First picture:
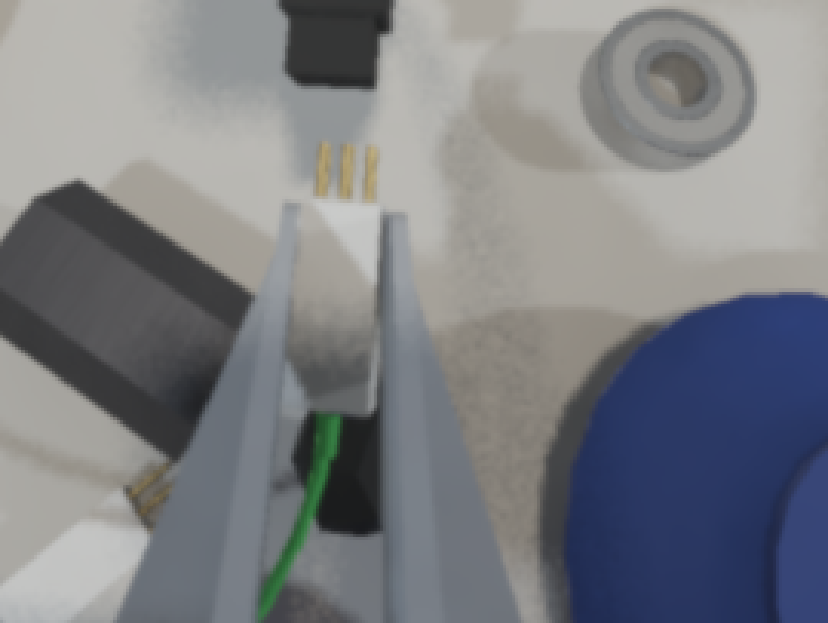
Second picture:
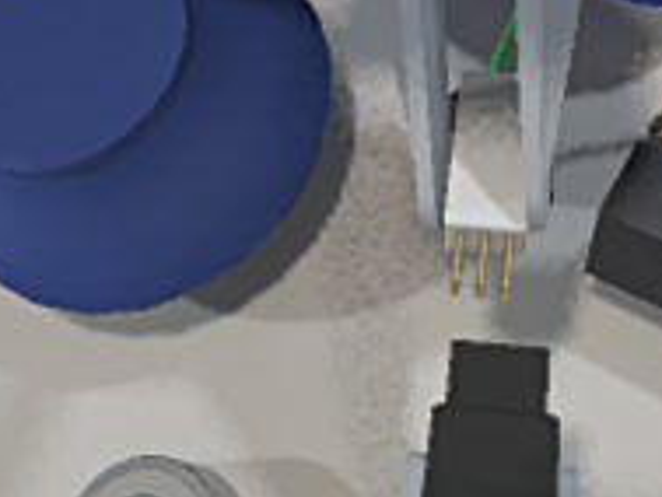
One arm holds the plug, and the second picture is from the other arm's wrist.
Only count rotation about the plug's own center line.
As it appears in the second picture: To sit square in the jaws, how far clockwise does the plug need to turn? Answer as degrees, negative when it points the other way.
-11
